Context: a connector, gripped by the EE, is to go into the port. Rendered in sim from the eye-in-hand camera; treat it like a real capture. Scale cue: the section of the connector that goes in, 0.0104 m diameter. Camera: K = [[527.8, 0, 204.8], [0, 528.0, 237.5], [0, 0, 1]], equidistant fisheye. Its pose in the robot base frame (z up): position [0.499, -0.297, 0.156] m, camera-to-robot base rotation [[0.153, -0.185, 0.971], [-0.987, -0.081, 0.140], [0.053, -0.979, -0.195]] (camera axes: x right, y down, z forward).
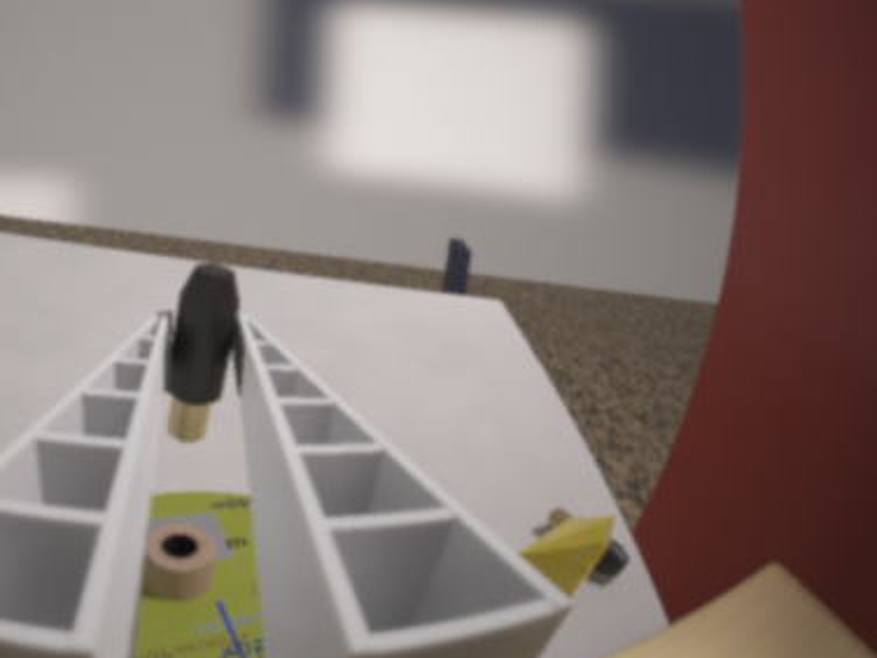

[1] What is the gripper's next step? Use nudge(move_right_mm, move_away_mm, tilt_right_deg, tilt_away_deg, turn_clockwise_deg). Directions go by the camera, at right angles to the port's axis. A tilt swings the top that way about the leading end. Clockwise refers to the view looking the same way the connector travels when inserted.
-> nudge(-0.3, 1.8, -6, 1, 0)
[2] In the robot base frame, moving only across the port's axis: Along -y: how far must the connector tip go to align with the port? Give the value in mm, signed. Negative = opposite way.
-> -0.6
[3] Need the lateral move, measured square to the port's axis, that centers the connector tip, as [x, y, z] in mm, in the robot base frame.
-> [1.8, 0.6, 0.0]
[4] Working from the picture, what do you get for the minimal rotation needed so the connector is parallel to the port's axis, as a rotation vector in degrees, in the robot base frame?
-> [-6, 0, 0]
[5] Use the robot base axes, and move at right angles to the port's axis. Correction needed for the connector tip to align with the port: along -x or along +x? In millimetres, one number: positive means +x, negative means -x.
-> 1.8
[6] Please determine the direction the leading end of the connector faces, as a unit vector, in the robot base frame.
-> [0.00, 0.11, -0.99]
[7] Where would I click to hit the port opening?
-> x=179, y=546
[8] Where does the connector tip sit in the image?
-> x=185, y=435
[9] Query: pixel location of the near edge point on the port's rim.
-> x=179, y=558
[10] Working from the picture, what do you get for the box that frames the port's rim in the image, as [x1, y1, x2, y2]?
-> [161, 533, 198, 558]
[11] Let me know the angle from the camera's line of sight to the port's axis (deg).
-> 45
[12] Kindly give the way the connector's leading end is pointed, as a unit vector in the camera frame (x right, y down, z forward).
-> [-0.16, 0.96, 0.21]
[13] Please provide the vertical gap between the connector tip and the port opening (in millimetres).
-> 42.7
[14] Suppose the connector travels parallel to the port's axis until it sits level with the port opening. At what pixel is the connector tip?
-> x=180, y=550
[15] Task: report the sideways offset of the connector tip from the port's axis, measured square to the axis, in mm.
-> 1.9
